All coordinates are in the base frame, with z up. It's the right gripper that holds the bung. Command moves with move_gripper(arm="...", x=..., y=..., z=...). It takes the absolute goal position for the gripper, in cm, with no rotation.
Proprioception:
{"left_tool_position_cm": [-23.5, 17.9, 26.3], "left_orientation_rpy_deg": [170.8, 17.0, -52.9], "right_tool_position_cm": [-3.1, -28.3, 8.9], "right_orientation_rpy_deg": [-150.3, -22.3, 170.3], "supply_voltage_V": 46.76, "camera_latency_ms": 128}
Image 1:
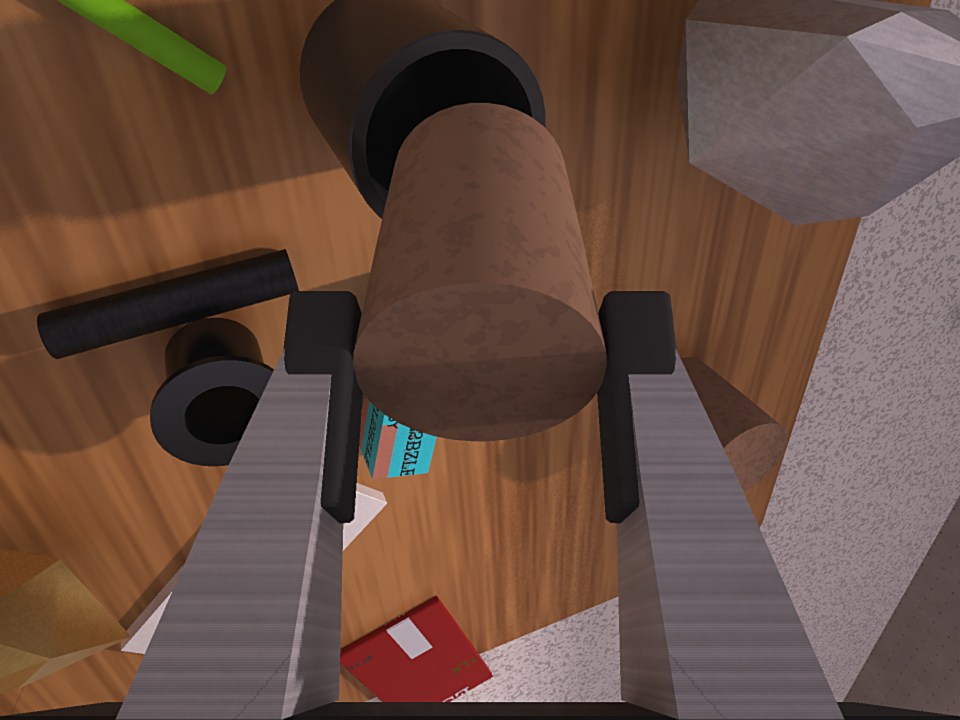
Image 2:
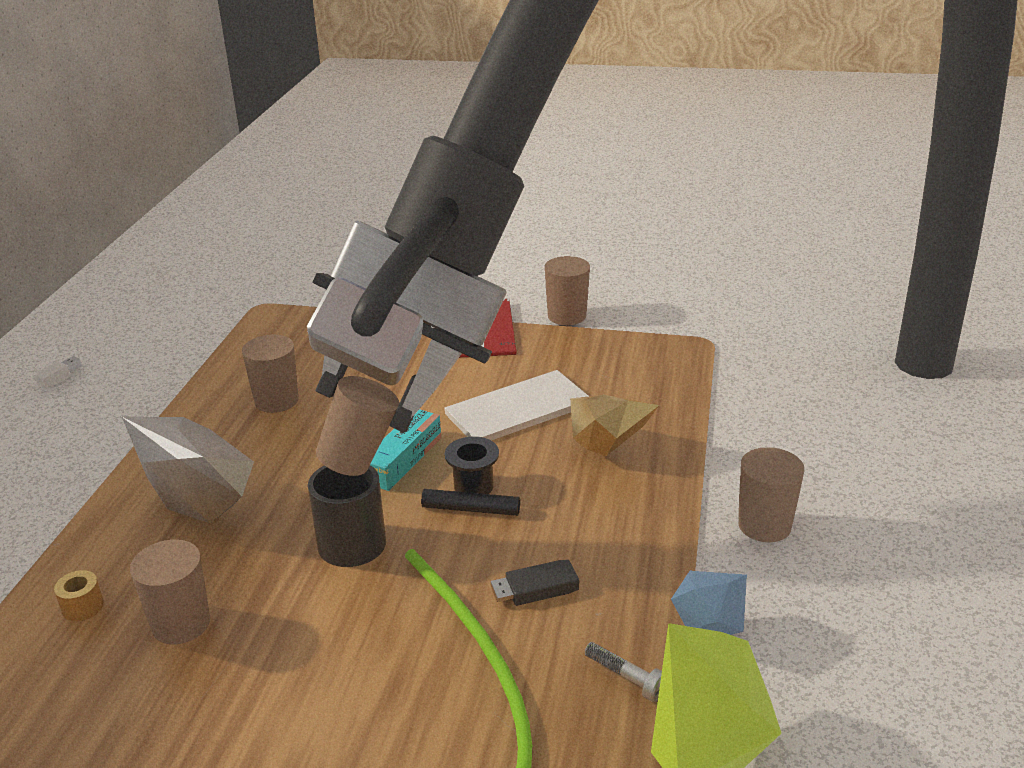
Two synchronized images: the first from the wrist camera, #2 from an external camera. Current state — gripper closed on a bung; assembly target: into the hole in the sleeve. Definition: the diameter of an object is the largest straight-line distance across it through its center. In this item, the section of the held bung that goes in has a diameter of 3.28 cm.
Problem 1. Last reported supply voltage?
46.76 V
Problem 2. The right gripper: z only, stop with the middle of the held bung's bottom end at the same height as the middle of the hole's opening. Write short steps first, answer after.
Now at [-3.1, -28.3, 8.9]
Move by [0.0, 0.0, -1.3]
x: -3.1 + 0.0 = -3.1
y: -28.3 + 0.0 = -28.3
z: 8.9 - 1.3 = 7.6
Answer: move_gripper(arm="right", x=-3.1, y=-28.3, z=7.6)
